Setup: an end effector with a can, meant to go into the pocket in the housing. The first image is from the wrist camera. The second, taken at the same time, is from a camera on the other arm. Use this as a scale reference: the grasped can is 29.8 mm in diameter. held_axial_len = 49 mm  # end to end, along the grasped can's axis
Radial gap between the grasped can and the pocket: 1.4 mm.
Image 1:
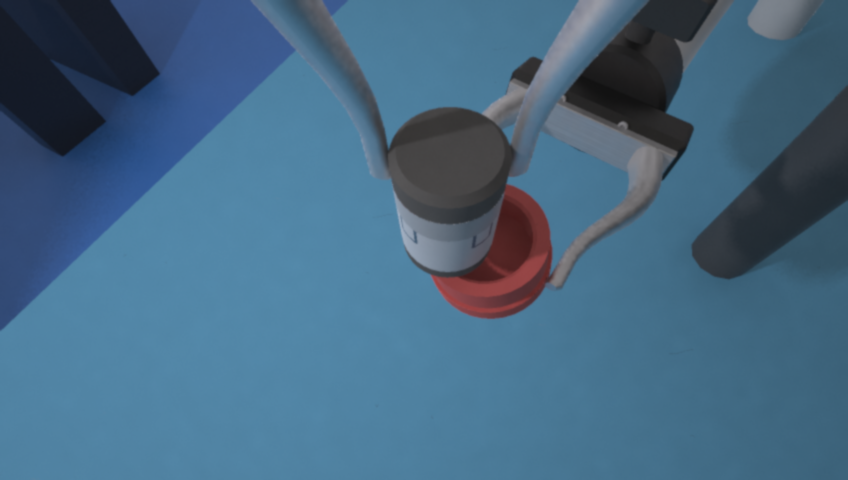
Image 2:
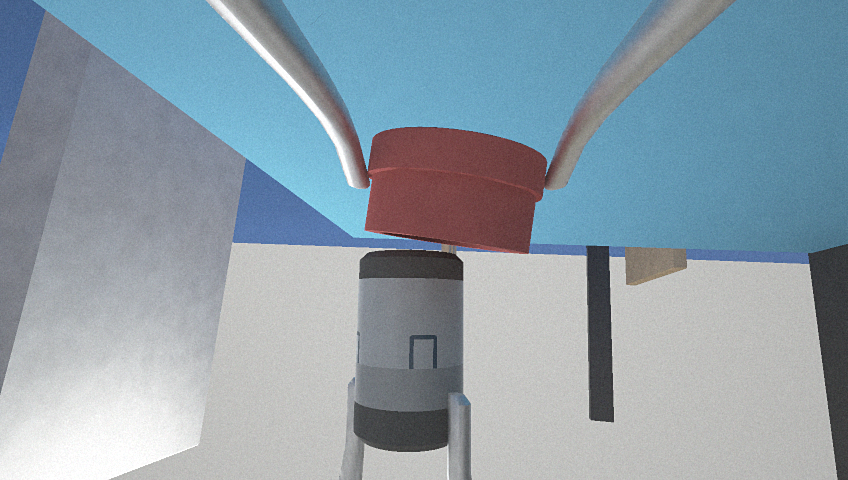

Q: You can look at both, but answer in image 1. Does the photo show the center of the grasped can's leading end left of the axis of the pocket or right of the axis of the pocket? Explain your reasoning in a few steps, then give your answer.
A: Leading end at (447, 238), pocket at (484, 235)
Gap along the axis ≈ 4.8 mm
Pushed straight in, it lands at (449, 244)
Its miss has a component of 36.3 px left
Scale that way ≈ 2.88 px/mm
Offset = 36.3 / 2.88 = 12.6 mm
Answer: left
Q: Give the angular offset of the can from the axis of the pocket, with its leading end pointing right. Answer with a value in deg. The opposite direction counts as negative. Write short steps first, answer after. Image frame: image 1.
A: Leading end at (447, 238)
30 mm back along its center line: (448, 192)
If it were straight, that would be at (430, 194)
The difference has a component of 18.4 px right
At about 3.6 px/mm, that's 18.4 / 3.6 = 5.1 mm
Its tail end leans asin(5.1 / 30) = 10° that way, so its leading end points left
Answer: -10
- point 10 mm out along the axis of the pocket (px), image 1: (482, 223)
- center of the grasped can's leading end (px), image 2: (411, 255)
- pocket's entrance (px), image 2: (445, 242)
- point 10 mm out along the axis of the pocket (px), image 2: (440, 279)
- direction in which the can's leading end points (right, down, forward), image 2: [0.01, -0.99, 0.15]
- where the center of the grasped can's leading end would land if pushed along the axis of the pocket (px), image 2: (414, 238)
